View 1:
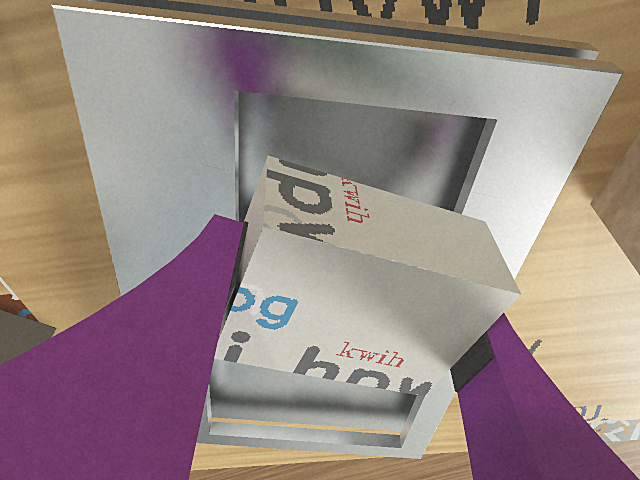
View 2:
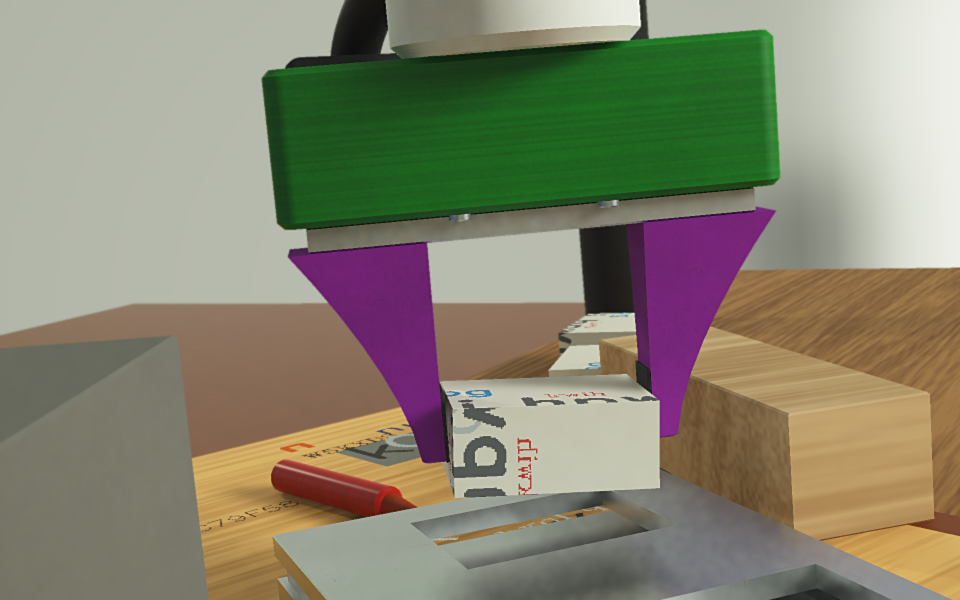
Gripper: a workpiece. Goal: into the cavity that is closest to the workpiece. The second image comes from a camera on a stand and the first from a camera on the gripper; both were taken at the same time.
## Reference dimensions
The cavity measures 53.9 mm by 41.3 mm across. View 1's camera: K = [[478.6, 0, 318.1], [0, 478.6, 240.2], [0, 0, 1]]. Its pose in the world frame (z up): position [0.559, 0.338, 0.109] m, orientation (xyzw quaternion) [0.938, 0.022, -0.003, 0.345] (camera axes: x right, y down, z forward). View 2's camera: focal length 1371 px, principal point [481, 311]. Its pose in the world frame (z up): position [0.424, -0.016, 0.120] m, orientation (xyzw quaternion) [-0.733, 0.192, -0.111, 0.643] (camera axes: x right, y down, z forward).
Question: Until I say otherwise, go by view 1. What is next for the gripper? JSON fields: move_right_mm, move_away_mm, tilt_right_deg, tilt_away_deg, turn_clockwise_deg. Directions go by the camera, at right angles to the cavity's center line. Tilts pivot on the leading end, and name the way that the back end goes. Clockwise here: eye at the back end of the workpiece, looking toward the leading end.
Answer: {"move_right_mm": 1.6, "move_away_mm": -6.7, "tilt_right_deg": -4, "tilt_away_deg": -1, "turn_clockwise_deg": -15}
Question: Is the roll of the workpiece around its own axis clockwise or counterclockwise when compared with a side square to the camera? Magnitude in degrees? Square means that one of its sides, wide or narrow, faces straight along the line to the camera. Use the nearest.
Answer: clockwise, 29°
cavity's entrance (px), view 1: [352, 189]
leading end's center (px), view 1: [348, 252]
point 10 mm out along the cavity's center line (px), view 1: [354, 215]
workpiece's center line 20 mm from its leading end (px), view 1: [358, 325]
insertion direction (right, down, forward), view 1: [0.02, -0.65, 0.76]
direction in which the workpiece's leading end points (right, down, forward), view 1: [-0.05, -0.66, 0.75]
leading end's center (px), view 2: [546, 474]
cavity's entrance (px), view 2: [540, 523]
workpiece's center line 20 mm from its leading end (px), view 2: [544, 392]
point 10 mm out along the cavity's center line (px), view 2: [536, 484]
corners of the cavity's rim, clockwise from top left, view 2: [410, 523], [600, 485], [677, 524], [467, 569]
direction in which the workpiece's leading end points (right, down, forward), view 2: [0.02, 0.99, 0.13]
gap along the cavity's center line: 14.2 mm
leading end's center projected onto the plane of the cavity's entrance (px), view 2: [550, 531]
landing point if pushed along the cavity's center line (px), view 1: [347, 213]
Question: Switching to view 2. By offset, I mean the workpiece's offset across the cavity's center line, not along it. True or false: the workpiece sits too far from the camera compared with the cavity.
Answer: False
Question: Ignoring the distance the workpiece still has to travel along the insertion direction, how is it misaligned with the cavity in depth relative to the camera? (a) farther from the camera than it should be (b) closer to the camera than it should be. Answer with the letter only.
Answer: b
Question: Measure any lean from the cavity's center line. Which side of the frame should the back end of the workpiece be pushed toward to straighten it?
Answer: Left
